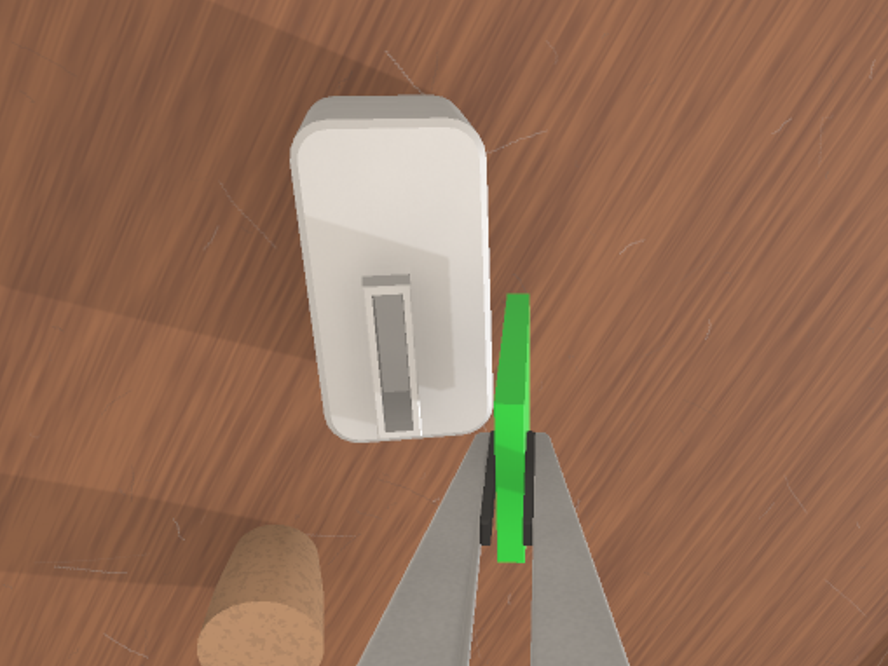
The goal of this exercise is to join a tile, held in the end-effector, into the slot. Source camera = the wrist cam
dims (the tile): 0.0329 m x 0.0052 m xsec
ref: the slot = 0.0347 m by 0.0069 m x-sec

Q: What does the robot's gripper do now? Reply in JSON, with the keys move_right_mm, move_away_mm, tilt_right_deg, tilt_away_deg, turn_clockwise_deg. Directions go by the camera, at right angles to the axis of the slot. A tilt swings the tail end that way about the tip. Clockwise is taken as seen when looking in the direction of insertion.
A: {"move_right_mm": -29.2, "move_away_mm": -5.4, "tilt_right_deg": 10, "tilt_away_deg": 2, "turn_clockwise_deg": 0}
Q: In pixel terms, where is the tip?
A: (518, 359)
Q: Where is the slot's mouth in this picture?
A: (393, 366)
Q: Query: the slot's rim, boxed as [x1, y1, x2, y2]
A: [371, 293, 413, 432]
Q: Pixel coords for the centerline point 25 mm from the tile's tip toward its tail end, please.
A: (515, 404)
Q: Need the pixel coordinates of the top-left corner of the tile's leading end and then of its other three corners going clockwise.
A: (507, 293), (529, 293), (529, 421), (508, 421)
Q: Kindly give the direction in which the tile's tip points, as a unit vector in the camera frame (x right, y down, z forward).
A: [-0.01, -0.48, 0.88]
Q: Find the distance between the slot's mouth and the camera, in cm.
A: 20.1 cm
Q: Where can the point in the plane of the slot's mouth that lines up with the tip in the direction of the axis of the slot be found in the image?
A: (518, 359)
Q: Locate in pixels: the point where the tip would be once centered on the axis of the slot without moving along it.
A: (393, 367)
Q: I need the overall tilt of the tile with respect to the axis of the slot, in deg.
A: 10.4
